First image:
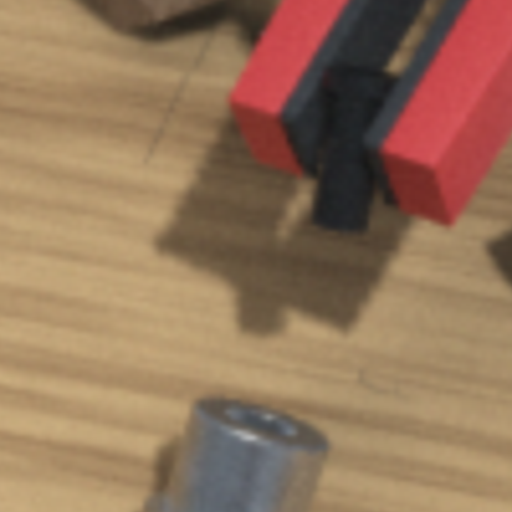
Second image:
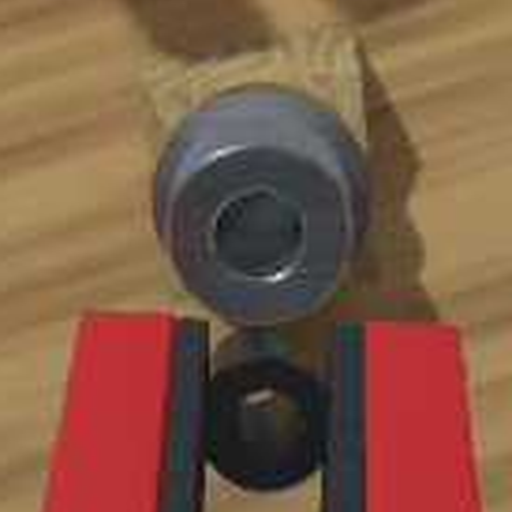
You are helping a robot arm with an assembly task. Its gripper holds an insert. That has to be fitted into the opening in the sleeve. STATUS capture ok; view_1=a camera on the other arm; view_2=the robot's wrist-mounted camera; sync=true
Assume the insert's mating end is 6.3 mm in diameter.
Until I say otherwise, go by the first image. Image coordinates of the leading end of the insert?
(338, 225)
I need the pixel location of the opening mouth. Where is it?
(262, 421)
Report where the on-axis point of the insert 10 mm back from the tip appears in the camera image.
(355, 132)
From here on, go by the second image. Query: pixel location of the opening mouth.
(258, 236)
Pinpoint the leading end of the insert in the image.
(252, 371)
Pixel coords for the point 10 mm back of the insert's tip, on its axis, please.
(260, 403)
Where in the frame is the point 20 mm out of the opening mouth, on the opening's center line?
(254, 308)
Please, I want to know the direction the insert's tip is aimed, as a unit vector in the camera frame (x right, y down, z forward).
[-0.06, -0.12, 0.99]
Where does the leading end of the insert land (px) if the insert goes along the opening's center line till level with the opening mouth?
(257, 284)
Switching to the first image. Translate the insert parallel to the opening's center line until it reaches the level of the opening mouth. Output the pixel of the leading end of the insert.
(279, 418)
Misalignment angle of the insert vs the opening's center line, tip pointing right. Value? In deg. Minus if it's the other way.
7
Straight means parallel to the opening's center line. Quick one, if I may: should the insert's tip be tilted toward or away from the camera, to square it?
Toward
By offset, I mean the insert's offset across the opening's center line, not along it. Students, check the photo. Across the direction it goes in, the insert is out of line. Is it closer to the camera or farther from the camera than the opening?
Farther
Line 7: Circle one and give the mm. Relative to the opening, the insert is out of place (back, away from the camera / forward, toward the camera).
Back, away from the camera, 3.7 mm
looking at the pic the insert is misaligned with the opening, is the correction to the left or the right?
to the left
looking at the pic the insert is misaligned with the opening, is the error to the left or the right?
to the right
